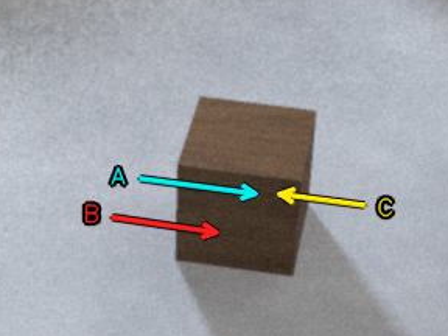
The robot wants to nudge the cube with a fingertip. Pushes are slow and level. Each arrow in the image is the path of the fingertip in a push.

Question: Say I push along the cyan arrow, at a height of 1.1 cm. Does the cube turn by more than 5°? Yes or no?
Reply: Yes
